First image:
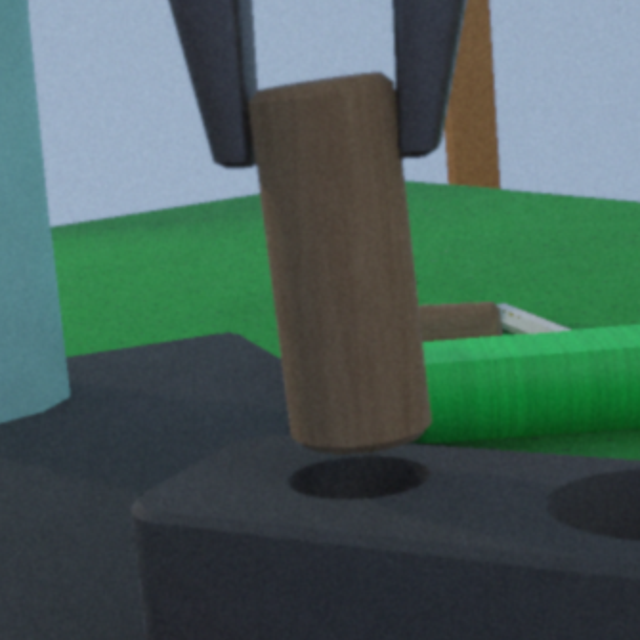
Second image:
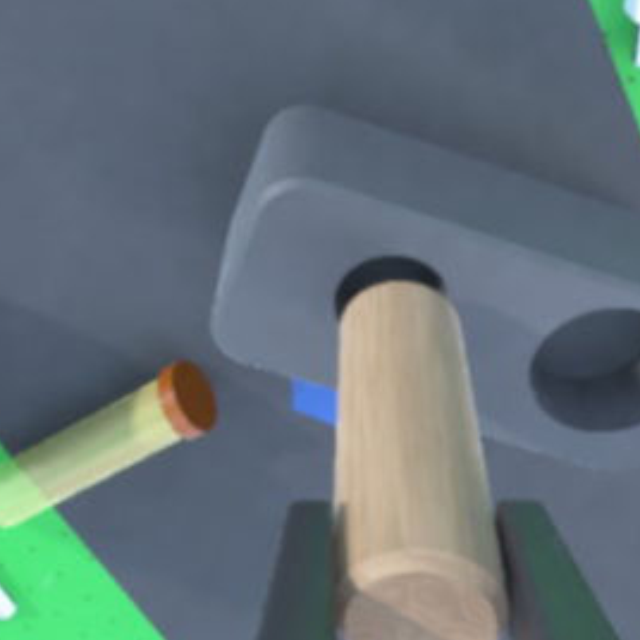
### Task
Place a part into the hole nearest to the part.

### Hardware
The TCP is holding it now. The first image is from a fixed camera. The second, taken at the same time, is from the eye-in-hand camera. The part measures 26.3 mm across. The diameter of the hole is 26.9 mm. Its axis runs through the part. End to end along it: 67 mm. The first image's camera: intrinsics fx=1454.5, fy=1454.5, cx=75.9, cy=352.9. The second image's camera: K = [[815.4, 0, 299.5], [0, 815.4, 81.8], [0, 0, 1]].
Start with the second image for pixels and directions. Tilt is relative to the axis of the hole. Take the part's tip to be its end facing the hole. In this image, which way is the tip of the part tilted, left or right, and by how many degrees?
Right, 2 degrees
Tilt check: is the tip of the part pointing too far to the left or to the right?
right
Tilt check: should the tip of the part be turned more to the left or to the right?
left
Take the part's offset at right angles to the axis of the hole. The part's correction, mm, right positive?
-1.2 mm
